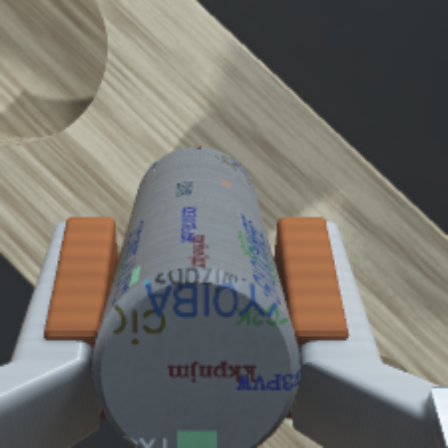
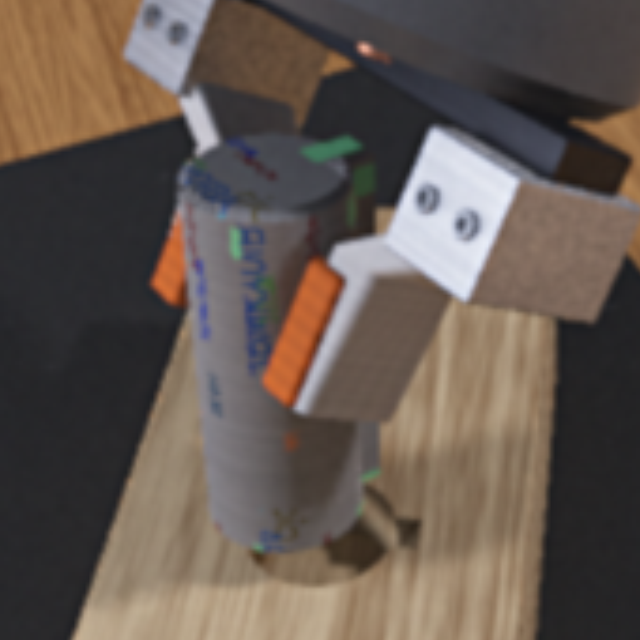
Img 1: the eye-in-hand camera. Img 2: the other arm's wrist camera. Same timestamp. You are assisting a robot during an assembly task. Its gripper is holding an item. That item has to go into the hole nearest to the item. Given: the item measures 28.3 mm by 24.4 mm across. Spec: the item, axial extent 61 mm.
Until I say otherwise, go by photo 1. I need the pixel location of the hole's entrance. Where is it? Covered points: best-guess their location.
x=189, y=219
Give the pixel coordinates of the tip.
x=196, y=204
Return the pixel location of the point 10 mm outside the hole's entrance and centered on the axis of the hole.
x=186, y=231
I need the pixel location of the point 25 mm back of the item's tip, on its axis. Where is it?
x=196, y=252
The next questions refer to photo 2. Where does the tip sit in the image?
x=286, y=506
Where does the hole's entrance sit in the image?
x=321, y=529
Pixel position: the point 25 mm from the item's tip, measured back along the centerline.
x=278, y=379
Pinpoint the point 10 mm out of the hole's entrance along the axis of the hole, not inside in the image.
x=315, y=486
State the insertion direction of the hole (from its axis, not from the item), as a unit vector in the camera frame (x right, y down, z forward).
[0.04, 0.76, 0.65]
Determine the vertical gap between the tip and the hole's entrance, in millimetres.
7.0 mm
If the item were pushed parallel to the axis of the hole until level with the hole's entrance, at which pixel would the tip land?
x=291, y=536
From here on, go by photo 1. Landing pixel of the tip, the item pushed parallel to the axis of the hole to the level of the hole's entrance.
x=197, y=197
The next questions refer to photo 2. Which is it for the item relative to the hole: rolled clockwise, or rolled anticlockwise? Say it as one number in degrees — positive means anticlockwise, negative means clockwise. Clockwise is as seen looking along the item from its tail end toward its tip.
43
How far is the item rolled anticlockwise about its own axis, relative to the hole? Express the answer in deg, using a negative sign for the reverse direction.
43
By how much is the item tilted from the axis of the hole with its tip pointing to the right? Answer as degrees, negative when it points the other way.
-4
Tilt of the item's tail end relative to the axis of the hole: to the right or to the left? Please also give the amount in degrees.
right, 4 deg
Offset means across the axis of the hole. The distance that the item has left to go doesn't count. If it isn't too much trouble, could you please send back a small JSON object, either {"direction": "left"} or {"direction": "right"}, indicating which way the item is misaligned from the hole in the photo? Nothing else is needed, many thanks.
{"direction": "left"}
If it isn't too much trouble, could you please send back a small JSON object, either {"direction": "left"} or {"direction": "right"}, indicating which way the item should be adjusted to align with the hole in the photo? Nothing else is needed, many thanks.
{"direction": "right"}
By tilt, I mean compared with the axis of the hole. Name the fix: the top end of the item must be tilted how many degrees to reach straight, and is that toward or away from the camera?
5 degrees toward the camera
